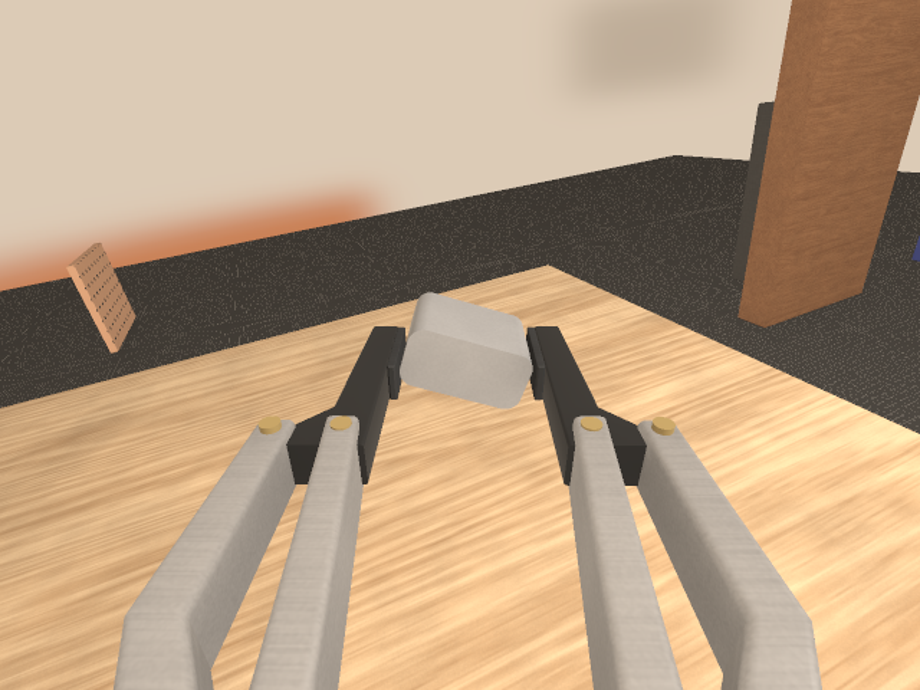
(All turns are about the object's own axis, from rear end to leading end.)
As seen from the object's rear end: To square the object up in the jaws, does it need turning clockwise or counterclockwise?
counterclockwise

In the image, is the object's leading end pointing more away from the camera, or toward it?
away

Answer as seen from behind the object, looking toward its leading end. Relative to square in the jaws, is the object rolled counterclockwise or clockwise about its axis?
clockwise

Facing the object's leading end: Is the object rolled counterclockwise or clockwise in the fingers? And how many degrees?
counterclockwise, 17°

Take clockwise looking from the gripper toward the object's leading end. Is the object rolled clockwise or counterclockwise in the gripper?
clockwise
